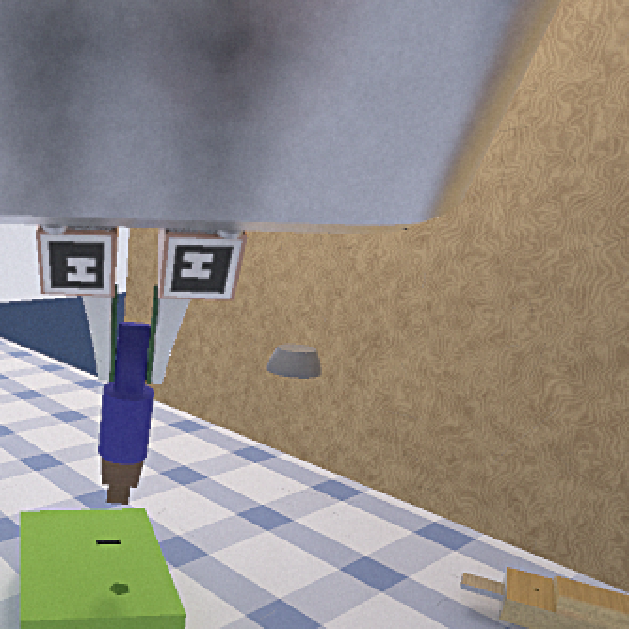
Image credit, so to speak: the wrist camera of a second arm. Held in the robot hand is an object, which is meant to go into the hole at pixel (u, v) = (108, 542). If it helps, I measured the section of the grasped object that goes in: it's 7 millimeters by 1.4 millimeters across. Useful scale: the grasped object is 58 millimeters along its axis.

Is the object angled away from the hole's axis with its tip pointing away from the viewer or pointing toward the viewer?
away

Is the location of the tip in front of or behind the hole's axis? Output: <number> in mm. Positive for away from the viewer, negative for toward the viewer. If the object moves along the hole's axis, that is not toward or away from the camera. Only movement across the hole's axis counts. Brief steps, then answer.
Tip at (117, 502), hole at (108, 542)
Gap along the axis ≈ 22.3 mm
Pushed straight in, it lands at (114, 562)
Its miss has a component of 19.9 px toward the viewer
Scale that way ≈ 1.55 px/mm
Offset = 19.9 / 1.55 = 12.8 mm
Answer: -12.8

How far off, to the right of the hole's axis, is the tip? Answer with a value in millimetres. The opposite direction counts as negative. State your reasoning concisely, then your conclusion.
Tip at (117, 502), hole at (108, 542)
Gap along the axis ≈ 22.3 mm
Pushed straight in, it lands at (114, 562)
Its miss has a component of 7.3 px to the right
Scale that way ≈ 2.94 px/mm
Offset = 7.3 / 2.94 = 2.5 mm
Answer: 2.5

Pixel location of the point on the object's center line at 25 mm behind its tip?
(124, 432)

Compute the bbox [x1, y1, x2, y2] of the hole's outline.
[96, 540, 120, 544]

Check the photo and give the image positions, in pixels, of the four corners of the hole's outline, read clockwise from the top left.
(96, 540), (119, 540), (120, 543), (97, 544)

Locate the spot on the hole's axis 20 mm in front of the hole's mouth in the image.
(110, 491)

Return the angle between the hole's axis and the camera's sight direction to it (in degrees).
59

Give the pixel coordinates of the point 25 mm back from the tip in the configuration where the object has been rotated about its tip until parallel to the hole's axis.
(121, 429)
